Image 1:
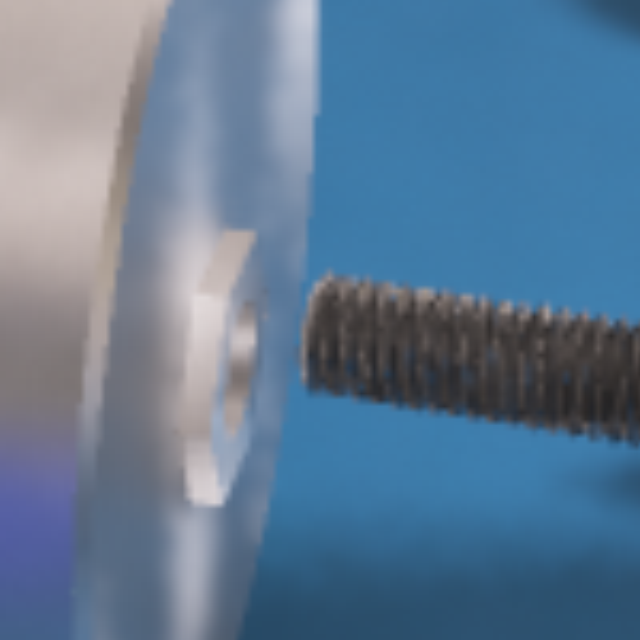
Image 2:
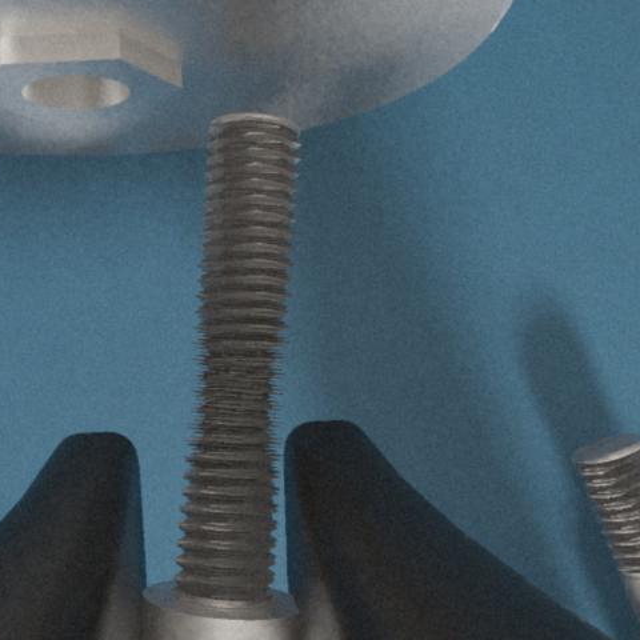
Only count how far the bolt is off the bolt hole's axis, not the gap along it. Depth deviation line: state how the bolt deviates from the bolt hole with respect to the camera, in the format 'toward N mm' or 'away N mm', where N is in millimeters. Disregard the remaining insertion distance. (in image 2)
away 5 mm

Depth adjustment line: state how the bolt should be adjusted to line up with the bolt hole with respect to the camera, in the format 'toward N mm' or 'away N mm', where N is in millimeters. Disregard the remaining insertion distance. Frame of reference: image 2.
toward 5 mm

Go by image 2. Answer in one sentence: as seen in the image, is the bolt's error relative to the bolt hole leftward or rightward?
Its error is rightward.

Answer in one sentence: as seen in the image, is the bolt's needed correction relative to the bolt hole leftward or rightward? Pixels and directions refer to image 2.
Its needed correction is leftward.

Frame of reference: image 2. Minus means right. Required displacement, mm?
14 mm

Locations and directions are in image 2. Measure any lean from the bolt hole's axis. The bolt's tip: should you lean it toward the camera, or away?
toward

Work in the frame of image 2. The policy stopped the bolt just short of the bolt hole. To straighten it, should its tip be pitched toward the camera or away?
Its tip should be pitched toward the camera.

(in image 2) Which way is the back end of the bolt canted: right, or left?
It's canted left.

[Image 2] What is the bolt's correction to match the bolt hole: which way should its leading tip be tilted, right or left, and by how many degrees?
Left, 7.1 degrees

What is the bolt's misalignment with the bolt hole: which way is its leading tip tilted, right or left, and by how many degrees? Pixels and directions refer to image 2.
Right, 7.1 degrees
